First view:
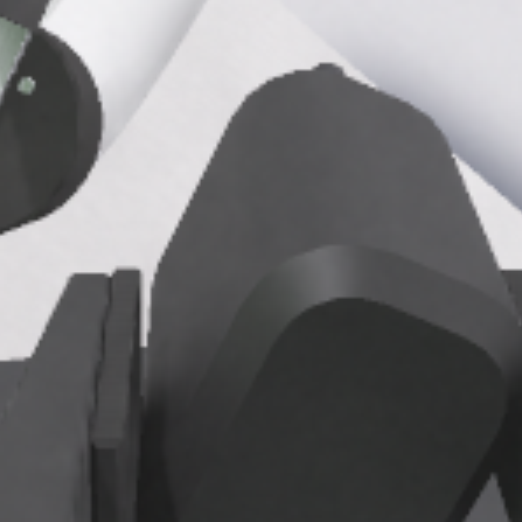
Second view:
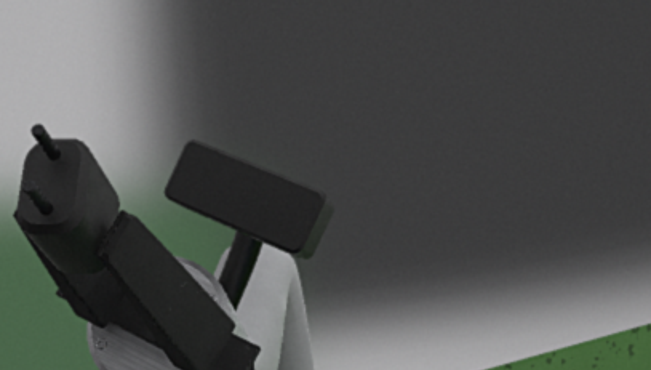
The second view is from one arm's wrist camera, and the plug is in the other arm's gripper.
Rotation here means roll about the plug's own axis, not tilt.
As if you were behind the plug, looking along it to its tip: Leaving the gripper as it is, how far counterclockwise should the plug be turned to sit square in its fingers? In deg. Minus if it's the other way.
25
